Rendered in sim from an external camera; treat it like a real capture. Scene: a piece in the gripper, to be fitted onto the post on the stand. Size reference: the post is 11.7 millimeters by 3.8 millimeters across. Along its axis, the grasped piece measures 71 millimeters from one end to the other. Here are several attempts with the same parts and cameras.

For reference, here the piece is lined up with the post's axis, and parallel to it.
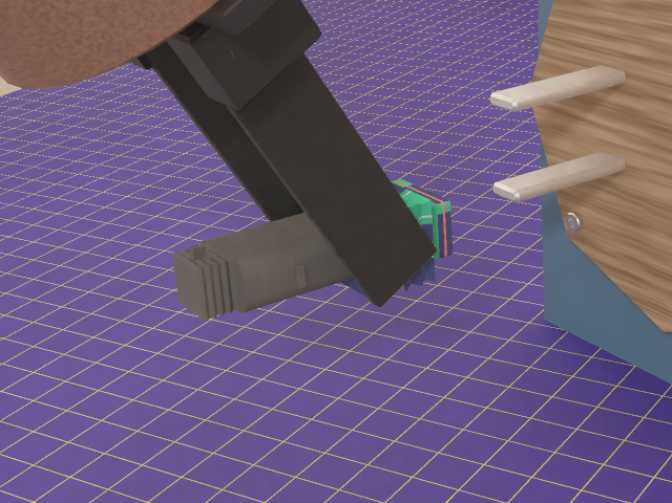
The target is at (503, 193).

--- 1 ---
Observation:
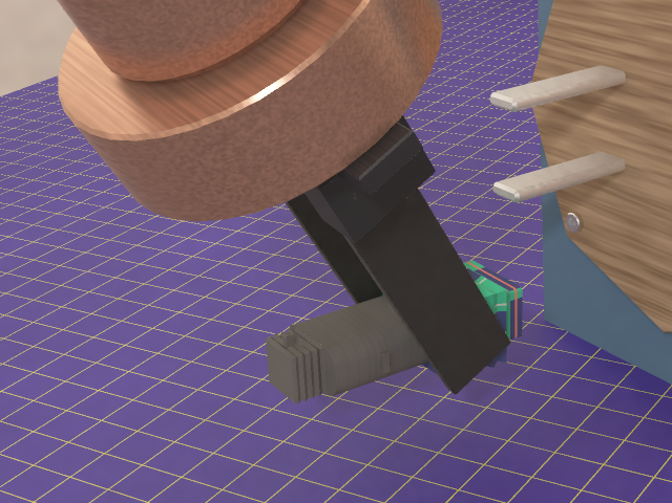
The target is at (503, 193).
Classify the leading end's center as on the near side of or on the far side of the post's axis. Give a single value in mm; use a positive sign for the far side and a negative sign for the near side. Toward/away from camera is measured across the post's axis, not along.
15.4
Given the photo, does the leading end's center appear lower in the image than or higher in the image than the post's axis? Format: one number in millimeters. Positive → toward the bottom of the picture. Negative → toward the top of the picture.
27.1
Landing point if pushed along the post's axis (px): (504, 294)

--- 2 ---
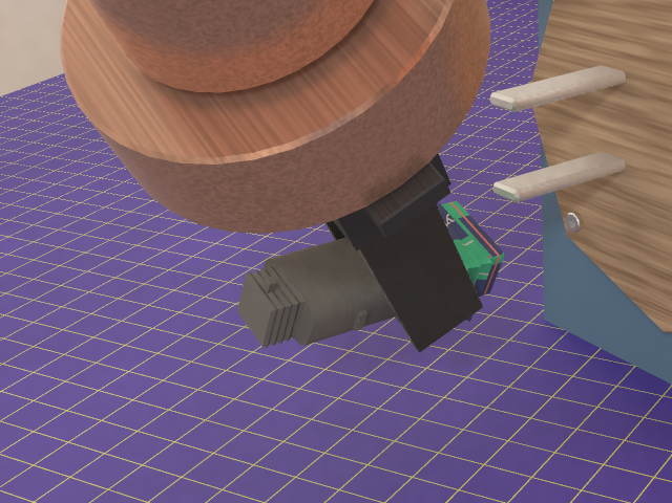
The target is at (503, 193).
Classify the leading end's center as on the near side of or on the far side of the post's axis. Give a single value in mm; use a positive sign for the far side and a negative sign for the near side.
8.0
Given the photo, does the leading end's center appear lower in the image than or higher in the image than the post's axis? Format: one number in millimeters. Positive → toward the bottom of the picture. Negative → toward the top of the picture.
11.7
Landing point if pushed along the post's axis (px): (500, 238)

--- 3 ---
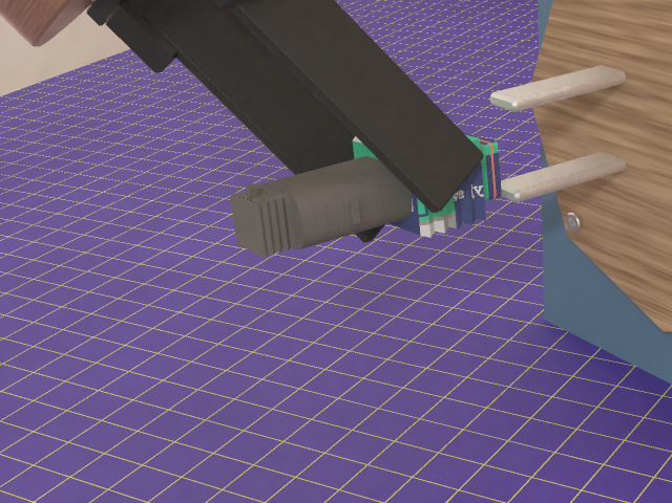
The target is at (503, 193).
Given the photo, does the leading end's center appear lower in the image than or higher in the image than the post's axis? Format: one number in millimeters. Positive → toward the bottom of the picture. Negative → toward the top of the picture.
-10.4
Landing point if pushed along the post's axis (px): (494, 156)

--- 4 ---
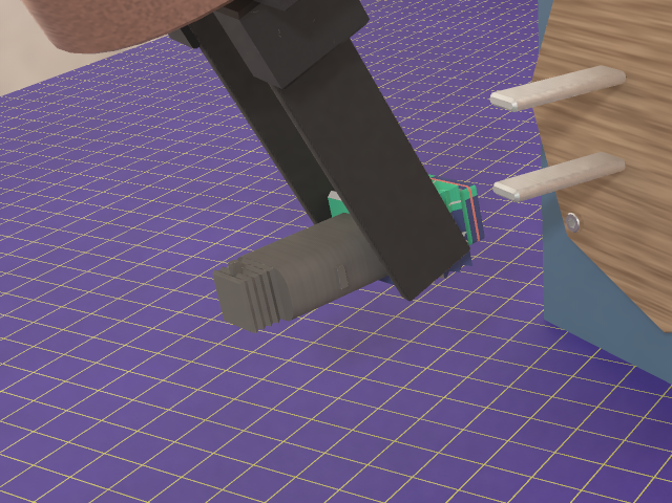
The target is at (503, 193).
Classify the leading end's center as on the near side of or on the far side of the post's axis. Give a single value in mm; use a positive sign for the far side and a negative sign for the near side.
-1.7
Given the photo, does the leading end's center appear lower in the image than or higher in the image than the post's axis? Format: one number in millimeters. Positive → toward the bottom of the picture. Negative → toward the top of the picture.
-0.8
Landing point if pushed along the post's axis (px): (506, 189)

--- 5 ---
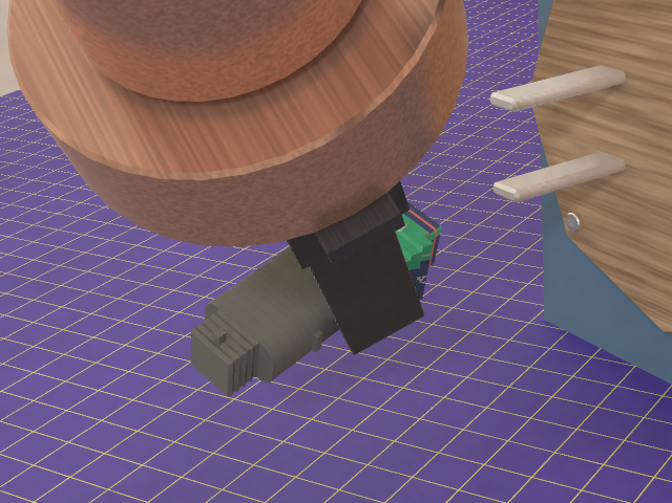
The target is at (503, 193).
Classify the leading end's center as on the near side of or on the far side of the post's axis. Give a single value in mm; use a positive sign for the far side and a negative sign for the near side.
3.5
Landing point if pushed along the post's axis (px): (496, 194)

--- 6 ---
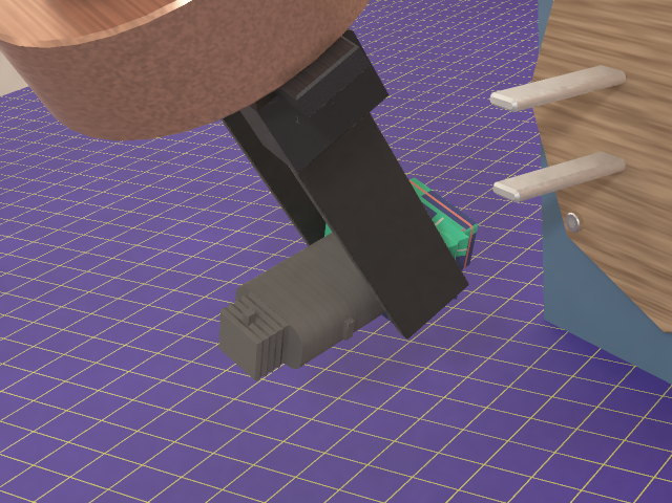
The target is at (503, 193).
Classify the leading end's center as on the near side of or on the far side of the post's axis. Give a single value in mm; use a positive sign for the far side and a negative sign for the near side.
-4.5
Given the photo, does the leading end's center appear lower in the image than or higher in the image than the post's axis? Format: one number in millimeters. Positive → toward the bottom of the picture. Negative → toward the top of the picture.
2.4
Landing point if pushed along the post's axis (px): (515, 198)
